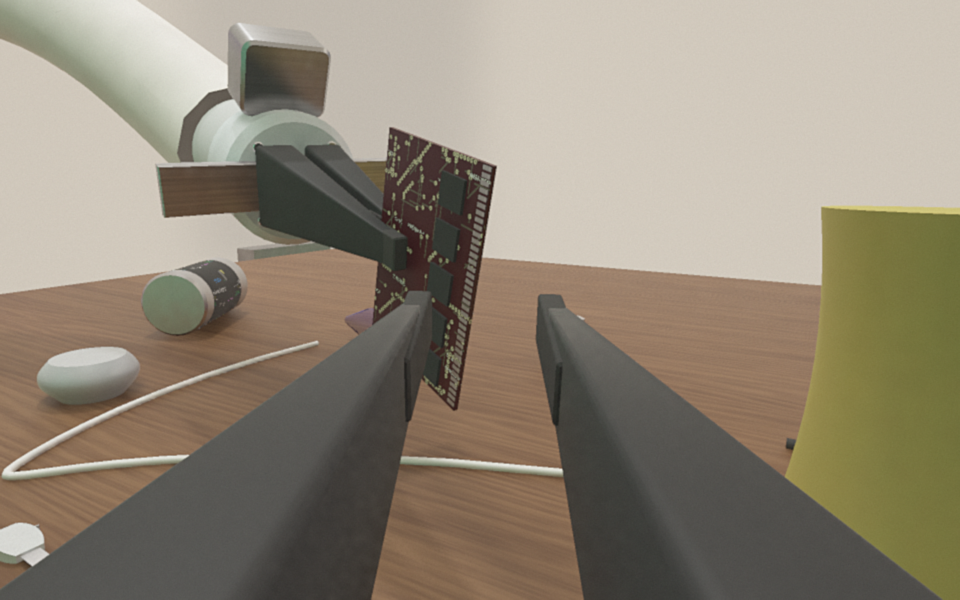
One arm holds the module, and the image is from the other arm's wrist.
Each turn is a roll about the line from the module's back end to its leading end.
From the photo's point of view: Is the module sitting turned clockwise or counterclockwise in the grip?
Clockwise
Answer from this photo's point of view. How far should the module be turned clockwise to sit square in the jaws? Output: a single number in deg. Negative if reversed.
-3
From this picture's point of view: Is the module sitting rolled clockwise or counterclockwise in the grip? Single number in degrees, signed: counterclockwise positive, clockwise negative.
-3
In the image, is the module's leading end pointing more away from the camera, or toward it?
Toward
